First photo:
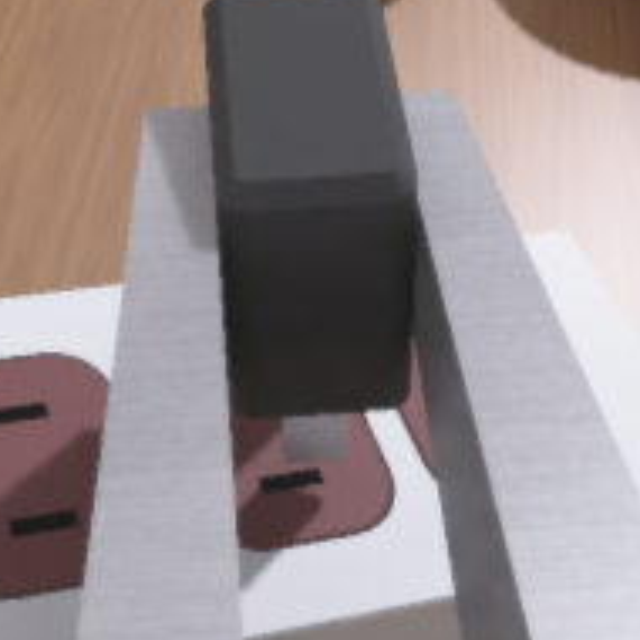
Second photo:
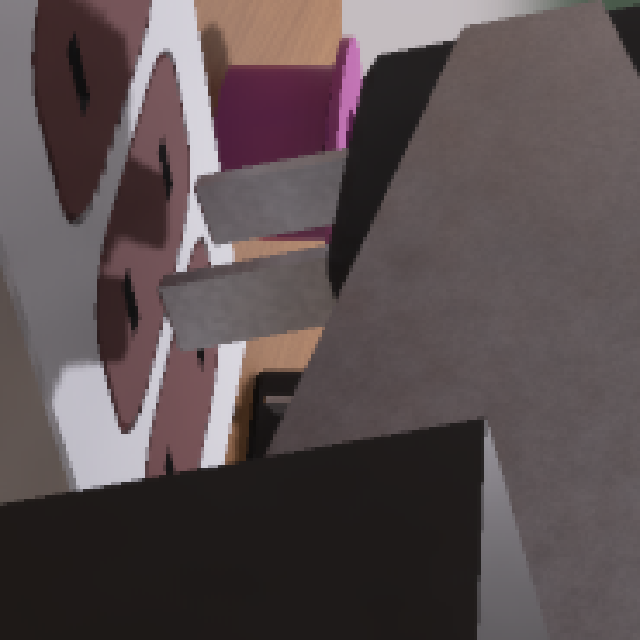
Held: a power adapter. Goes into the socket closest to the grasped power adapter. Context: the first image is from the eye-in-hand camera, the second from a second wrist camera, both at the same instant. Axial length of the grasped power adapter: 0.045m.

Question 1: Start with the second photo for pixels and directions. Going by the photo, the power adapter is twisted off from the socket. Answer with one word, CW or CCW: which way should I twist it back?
CCW

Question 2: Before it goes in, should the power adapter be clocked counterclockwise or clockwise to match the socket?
counterclockwise

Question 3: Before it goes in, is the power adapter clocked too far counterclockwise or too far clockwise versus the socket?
clockwise

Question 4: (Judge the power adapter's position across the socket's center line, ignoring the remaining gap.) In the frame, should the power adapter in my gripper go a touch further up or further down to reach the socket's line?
up

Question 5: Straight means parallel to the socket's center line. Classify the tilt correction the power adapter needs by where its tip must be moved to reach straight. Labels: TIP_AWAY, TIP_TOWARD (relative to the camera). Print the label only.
TIP_TOWARD

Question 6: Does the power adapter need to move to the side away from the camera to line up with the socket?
No

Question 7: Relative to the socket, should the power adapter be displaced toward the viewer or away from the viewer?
Toward the viewer

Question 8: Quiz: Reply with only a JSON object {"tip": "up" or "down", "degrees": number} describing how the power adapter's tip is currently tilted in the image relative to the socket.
{"tip": "down", "degrees": 10}
